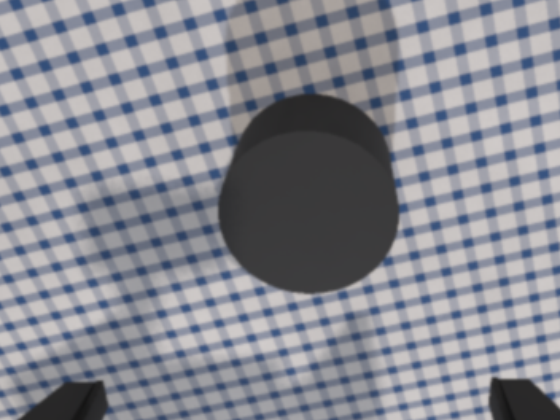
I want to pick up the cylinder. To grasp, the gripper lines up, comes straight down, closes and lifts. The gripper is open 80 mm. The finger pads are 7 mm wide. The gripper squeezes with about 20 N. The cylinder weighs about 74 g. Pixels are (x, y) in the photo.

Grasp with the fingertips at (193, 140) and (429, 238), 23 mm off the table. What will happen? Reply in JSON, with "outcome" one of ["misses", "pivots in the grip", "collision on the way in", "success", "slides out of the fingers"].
{"outcome": "success"}
